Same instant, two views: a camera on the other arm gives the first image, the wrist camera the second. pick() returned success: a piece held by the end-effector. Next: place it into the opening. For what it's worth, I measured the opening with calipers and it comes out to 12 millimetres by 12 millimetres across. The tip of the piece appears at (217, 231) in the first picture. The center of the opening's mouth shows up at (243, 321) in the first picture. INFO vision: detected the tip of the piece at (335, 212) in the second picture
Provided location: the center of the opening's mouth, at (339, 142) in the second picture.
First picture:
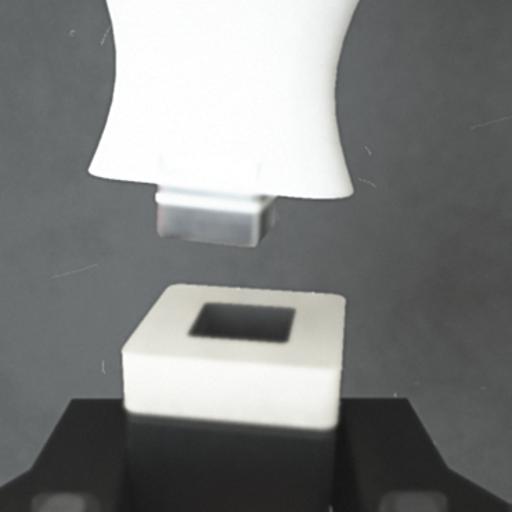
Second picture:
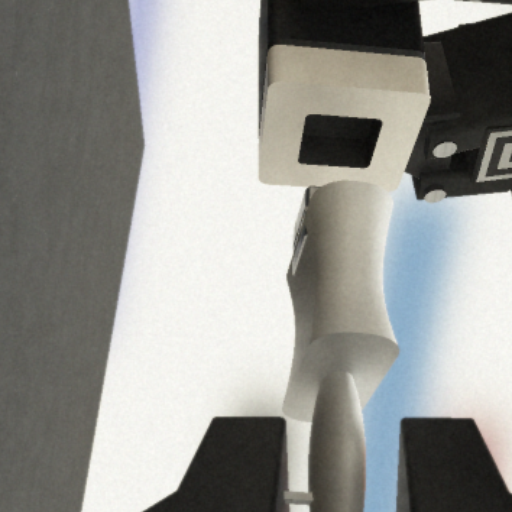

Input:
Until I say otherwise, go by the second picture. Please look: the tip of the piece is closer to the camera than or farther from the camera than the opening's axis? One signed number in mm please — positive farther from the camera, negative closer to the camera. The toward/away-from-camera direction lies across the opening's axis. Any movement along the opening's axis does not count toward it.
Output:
3.2
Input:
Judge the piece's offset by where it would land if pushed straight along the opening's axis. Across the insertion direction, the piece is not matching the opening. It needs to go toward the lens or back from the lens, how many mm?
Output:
Toward the lens, 3.2 mm.
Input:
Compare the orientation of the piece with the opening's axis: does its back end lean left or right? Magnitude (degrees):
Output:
2° left
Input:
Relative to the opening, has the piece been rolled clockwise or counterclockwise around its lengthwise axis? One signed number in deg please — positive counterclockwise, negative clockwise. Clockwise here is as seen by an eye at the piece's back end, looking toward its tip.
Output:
-4
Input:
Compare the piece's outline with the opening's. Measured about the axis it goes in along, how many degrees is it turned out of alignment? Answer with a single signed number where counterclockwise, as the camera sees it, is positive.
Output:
-4 degrees
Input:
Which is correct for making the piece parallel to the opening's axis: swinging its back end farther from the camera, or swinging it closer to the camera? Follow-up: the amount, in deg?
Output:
3° farther
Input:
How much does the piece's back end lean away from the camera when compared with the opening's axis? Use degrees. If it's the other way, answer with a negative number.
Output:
-3
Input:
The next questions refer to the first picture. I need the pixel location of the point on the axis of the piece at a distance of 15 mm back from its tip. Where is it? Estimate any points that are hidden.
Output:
(224, 97)
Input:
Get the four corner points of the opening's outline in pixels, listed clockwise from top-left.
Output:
(205, 301), (296, 307), (288, 344), (185, 336)
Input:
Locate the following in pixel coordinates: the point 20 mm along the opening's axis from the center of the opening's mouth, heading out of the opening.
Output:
(247, 155)
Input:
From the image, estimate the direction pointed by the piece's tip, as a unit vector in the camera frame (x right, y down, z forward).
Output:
[-0.06, 0.93, 0.36]
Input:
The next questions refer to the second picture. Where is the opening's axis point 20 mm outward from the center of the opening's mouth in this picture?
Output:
(344, 250)
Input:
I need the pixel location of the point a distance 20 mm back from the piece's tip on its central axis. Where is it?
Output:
(336, 323)
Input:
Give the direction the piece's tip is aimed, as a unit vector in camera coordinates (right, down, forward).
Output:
[0.00, -0.89, 0.45]
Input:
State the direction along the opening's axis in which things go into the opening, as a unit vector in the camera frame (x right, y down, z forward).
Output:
[-0.04, -0.91, 0.41]
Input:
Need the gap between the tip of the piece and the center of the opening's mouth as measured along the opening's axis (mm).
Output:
11.0
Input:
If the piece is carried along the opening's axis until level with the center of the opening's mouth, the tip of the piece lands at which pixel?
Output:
(333, 155)
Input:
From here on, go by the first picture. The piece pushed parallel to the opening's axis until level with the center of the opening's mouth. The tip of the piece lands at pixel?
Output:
(217, 318)
